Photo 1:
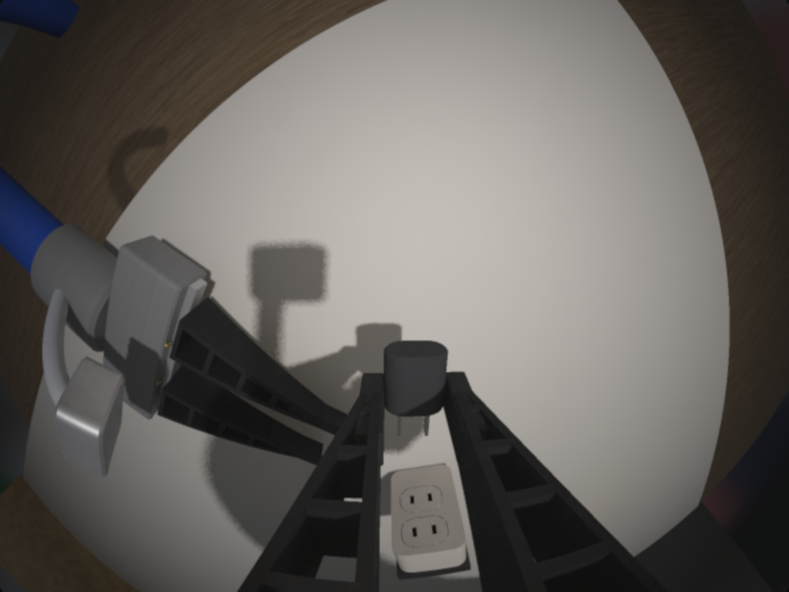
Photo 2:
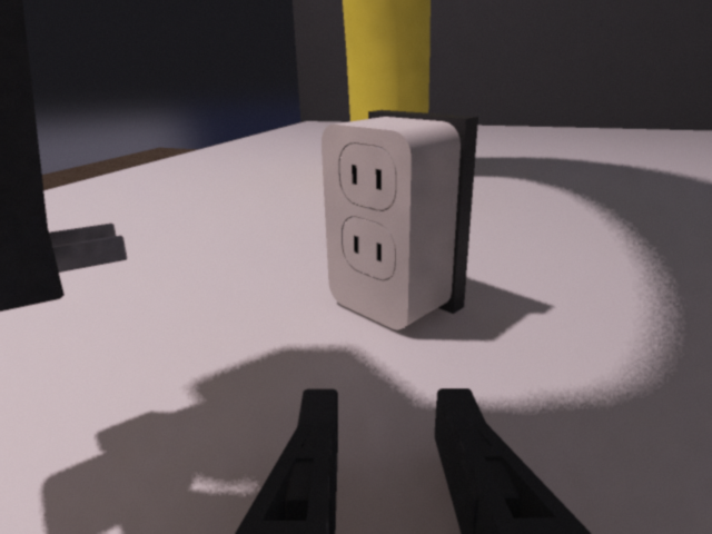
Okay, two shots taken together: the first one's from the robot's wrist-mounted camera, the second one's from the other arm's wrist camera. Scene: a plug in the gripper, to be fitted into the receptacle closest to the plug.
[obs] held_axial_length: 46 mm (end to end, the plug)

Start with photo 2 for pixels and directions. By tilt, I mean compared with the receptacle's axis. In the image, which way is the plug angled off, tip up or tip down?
Tip down
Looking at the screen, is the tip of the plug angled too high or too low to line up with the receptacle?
Too low
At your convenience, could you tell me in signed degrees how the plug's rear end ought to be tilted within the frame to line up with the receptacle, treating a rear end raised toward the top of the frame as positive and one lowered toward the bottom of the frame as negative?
-6°
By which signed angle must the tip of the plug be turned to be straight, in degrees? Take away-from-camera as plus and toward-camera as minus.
+9°
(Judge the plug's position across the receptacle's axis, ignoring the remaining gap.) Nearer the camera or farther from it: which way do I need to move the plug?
Nearer the camera.
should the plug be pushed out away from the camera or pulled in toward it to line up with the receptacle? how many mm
pulled in toward the camera, 4.5 mm
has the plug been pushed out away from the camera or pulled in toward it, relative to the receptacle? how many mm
pushed out away from the camera, 4.5 mm
